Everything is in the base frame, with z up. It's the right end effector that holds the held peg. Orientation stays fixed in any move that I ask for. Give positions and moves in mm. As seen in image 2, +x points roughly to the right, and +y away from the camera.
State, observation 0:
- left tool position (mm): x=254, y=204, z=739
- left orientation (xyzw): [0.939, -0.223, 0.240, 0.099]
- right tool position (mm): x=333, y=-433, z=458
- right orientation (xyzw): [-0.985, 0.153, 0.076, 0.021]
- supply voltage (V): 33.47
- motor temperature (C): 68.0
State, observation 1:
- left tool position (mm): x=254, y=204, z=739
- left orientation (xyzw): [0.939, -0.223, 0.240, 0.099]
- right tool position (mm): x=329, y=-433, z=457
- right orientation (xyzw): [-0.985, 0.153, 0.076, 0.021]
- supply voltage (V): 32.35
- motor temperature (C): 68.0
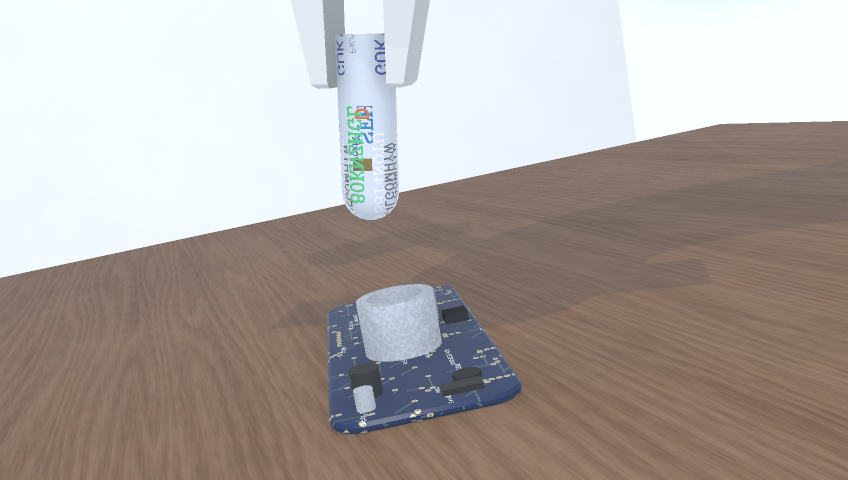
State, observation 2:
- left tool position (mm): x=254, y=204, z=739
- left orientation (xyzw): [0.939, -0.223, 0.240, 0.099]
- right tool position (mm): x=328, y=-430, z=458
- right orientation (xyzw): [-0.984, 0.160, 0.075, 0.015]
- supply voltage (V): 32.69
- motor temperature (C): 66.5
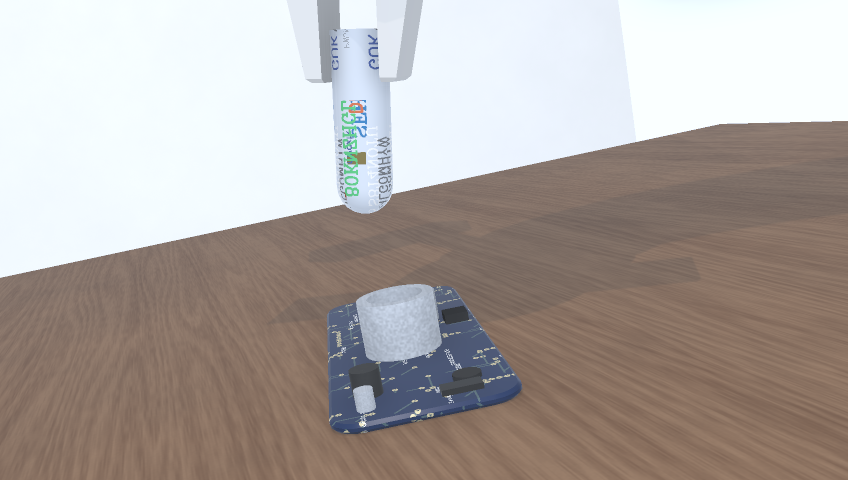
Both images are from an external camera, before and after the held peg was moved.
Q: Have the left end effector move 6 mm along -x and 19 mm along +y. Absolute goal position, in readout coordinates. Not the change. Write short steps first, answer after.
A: Now at x=254, y=204, z=739
Move by x=-6, y=19, z=0
x: 254 - 6 = 248
y: 204 + 19 = 223
z: 739 + 0 = 739
Answer: x=248, y=223, z=739
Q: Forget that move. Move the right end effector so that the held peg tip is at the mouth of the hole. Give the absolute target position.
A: x=331, y=-434, z=436
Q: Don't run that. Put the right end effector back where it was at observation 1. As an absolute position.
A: x=329, y=-433, z=457
